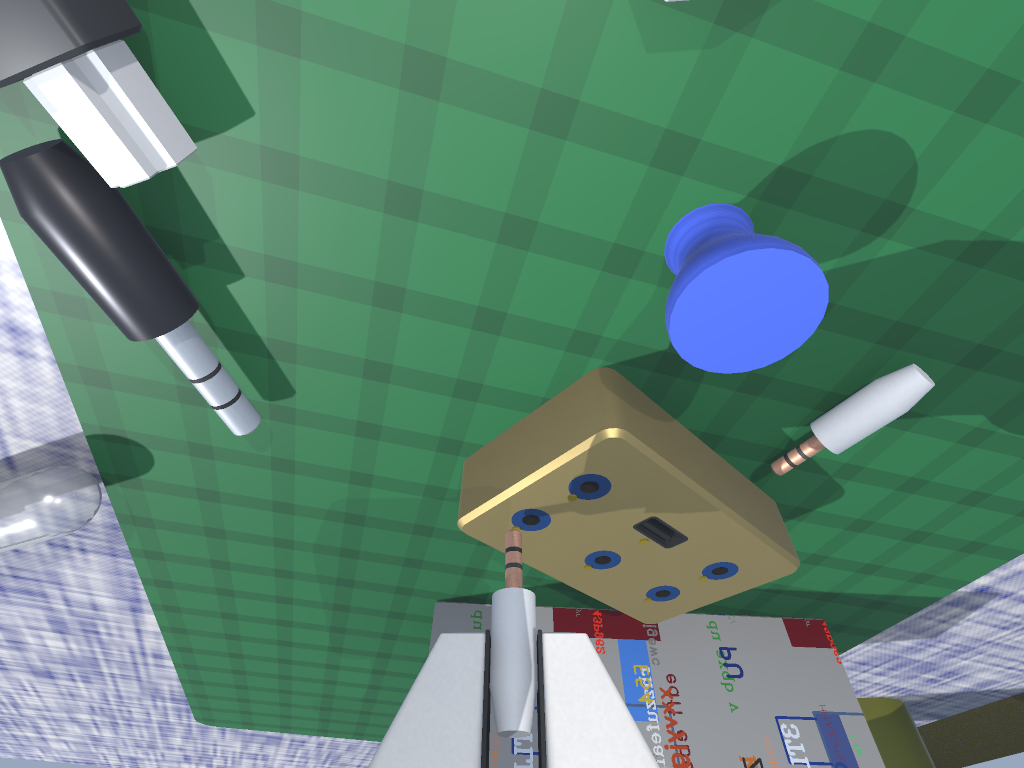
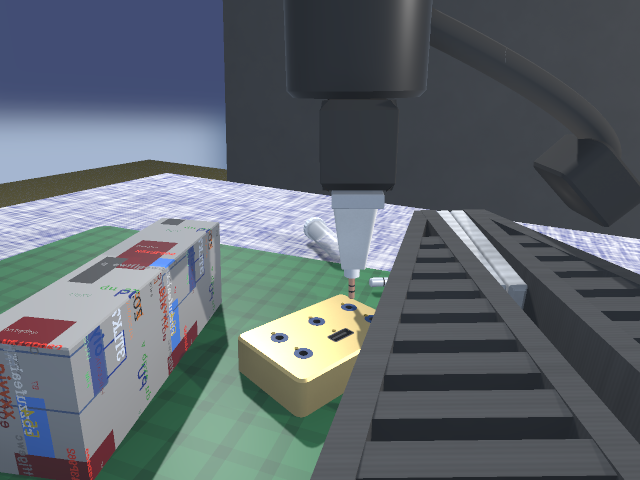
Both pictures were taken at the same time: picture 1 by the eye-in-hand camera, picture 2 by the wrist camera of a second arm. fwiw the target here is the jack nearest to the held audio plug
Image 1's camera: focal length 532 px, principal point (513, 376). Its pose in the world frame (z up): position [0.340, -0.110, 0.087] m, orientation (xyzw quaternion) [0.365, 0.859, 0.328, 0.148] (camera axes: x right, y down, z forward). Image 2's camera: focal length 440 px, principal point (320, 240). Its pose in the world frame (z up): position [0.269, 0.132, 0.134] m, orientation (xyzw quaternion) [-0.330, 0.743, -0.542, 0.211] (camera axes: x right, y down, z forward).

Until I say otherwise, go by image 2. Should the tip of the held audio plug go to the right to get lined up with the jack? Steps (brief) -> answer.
Tip at (351, 298), jack at (348, 307)
Gap along the axis ≈ 3.9 mm
Pushed straight in, it lands at (351, 304)
Its miss has a component of 1.9 px to the right
Scale that way ≈ 1.79 px/mm
Offset = 1.9 / 1.79 = 1.1 mm
=> no
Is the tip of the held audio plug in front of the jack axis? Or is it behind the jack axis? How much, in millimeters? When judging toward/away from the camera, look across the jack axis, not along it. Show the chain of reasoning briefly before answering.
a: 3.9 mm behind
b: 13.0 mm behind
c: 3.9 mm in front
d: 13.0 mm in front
Image 2: tip at (351, 298), jack at (348, 307)
Image 1: tip at (513, 532), jack at (531, 520)
Let g be the gap along the axis, d the offset away from image 2's camera, and s the offset to the right in image 2
s ≈ 1.0 mm
In image 2 it looks 5.2 mm out along the axis: 0.89 g + 0.46 d = 5.2
In image 1 it looks -3.8 mm across the axis (right is positive): -1.0 d + 0.08 s = -3.8
Solving: g = 3.8 mm, d = 3.9 mm
=> a
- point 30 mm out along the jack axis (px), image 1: (532, 663)
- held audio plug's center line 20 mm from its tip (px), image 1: (513, 628)
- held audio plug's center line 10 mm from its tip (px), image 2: (351, 281)
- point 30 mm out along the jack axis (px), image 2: (352, 257)
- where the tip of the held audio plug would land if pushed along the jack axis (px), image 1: (514, 516)
